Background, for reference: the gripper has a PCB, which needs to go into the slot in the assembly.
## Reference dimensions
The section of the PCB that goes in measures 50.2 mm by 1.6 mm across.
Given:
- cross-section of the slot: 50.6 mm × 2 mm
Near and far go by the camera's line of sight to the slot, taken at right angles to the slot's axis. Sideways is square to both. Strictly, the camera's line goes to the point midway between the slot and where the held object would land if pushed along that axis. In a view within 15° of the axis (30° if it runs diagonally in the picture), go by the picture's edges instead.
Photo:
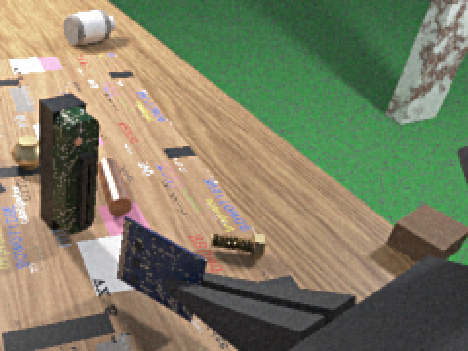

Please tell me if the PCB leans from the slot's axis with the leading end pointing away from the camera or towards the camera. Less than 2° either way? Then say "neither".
Towards

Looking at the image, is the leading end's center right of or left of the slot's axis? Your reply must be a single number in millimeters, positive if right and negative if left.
-8.9

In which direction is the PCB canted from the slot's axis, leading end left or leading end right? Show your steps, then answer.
Leading end at [120, 248]
30 mm back along its center line: [162, 271]
If it were straight, that would be at [151, 279]
The difference has a component of 13.5 px right
At about 1.73 px/mm, that's 13.5 / 1.73 = 7.8 mm
Its rear end leans asin(7.8 / 30) = 15° that way, so its leading end points left
So: Left

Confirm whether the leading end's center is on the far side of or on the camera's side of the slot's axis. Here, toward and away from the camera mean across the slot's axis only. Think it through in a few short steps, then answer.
Leading end at [120, 248], slot at [87, 194]
Gap along the axis ≈ 43.8 mm
Pushed straight in, it lands at [82, 208]
Its miss has a component of 6.3 px away from the camera
Scale that way ≈ 0.98 px/mm
Offset = 6.3 / 0.98 = 6.4 mm
So: Far side
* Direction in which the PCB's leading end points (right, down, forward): [-0.80, -0.39, 0.45]
